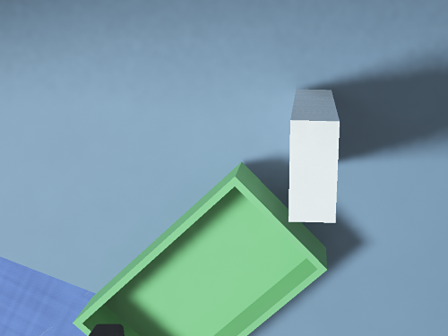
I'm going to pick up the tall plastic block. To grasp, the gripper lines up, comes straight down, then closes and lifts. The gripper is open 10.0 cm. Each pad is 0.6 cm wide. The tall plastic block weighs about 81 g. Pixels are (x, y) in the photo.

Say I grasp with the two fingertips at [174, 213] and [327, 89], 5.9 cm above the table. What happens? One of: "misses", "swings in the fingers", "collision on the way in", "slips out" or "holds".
slips out
